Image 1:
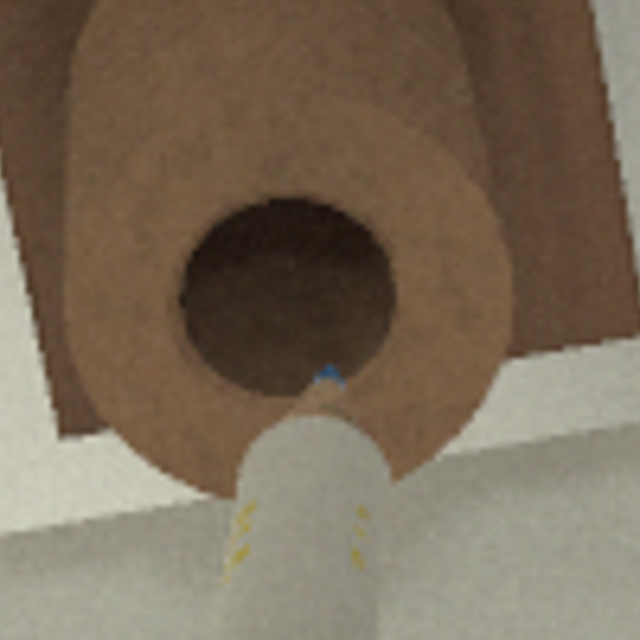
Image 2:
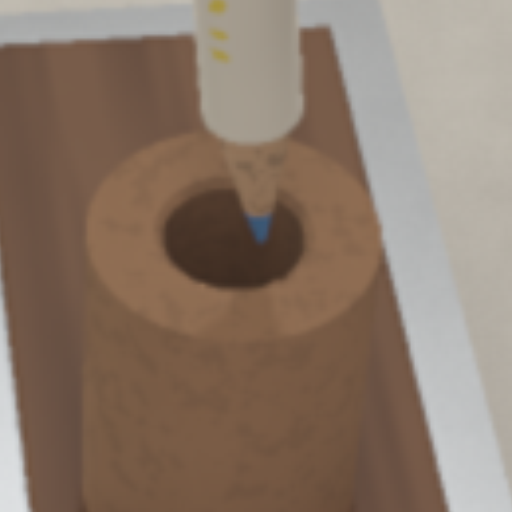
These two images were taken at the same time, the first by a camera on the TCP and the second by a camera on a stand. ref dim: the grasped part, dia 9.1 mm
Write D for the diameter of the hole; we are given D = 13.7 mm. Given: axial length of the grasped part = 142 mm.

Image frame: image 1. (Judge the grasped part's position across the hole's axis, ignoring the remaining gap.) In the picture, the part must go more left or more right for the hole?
More left

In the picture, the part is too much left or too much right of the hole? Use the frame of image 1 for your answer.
Too much right

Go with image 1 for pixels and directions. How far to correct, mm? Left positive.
2 mm

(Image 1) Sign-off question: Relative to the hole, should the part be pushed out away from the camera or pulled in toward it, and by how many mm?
In toward the camera, 4 mm

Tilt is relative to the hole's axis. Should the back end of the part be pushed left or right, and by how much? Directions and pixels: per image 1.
Right, 5.8°
